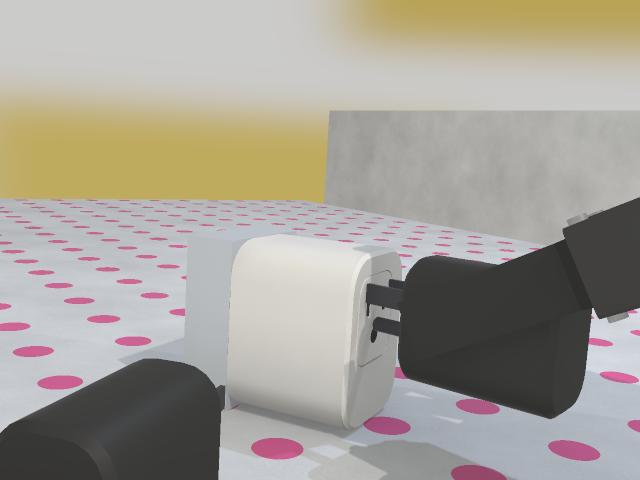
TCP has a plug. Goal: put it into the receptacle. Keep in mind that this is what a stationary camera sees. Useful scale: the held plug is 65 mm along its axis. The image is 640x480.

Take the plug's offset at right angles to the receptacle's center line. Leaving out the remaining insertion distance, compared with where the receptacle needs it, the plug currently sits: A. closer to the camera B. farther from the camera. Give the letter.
A
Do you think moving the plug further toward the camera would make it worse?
Yes
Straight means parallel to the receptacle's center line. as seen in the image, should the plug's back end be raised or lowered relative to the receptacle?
it should be raised.
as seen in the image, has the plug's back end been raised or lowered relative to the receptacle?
it's been lowered.
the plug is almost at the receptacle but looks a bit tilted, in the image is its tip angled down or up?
its tip is angled up.
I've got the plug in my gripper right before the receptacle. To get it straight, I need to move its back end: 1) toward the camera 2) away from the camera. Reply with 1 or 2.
2
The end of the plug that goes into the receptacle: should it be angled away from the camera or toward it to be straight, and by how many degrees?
Toward the camera, 11°
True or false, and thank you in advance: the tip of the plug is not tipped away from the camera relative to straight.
False
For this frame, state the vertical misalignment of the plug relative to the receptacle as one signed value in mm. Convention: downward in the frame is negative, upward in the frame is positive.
+3.9 mm
